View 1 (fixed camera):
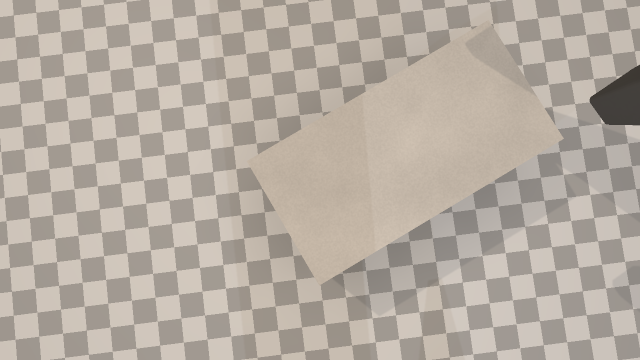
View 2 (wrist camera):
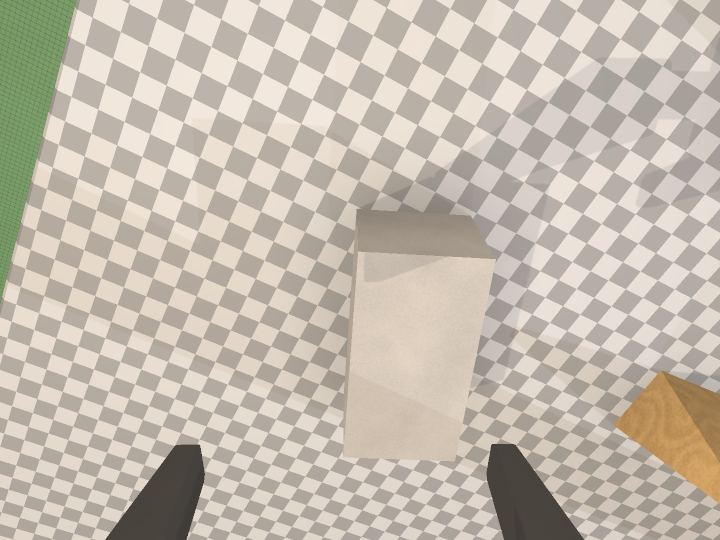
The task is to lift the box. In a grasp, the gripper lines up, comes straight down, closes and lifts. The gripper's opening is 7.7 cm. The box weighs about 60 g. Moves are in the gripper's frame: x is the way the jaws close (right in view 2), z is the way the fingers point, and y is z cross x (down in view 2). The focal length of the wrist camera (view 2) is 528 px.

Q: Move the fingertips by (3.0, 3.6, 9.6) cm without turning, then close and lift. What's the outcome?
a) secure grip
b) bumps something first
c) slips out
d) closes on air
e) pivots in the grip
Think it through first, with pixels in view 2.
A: Open fingertips: (328, 357) and (493, 358)
Their height above the table: 2.1 cm
Way in: clear.
The fingers overlap it by 2.4 cm from their tips.
Width at the pads: 5.1 cm
Once gripped, the pads press on it head-on.
Weight: about 60 g
Center of mass: (406, 337), 1.3 cm horizontally from the middle of where it's gripped
The pads can hold that.
Answer: a

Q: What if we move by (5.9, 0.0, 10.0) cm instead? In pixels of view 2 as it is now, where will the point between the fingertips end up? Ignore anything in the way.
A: (481, 285)

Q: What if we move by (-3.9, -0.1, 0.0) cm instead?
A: (202, 457)

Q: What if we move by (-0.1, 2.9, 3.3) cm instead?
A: (344, 449)
